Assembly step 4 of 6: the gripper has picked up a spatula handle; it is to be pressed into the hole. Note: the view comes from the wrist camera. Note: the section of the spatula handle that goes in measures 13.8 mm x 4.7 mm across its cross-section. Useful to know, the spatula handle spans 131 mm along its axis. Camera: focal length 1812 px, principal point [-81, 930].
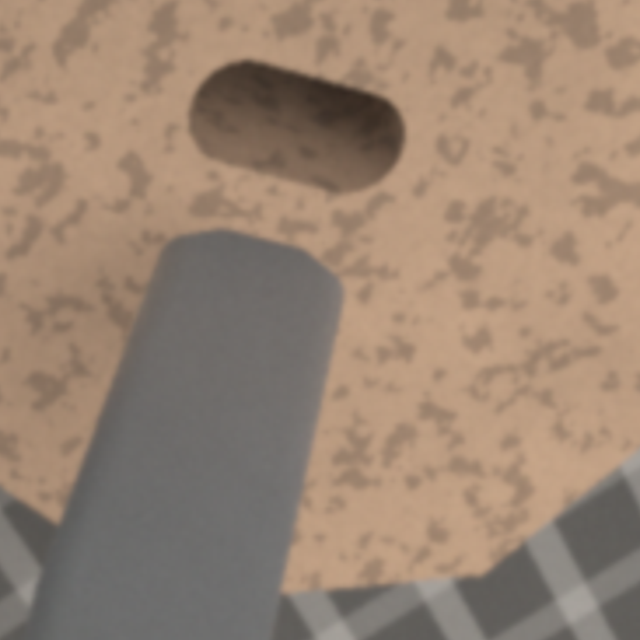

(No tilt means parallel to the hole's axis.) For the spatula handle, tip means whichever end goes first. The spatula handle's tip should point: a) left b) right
a
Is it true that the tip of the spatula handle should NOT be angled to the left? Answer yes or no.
no
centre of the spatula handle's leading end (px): [257, 255]
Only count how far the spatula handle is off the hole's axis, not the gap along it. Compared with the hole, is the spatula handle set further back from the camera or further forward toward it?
Further back
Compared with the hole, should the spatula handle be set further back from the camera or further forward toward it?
Further forward
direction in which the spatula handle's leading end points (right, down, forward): [0.26, -0.71, 0.66]
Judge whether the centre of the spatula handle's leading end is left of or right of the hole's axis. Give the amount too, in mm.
4.5 mm left
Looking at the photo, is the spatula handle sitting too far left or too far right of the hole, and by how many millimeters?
Too far left, 4.5 mm
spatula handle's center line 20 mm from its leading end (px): [216, 394]
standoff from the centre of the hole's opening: 13.3 mm
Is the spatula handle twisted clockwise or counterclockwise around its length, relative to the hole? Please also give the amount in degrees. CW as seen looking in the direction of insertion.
7 degrees counterclockwise
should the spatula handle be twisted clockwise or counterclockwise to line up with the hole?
clockwise
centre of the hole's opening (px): [297, 128]
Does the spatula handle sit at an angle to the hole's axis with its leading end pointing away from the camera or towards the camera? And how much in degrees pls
6 degrees away
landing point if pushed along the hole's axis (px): [243, 168]
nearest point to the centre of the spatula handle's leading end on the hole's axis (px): [315, 215]
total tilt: 13 degrees
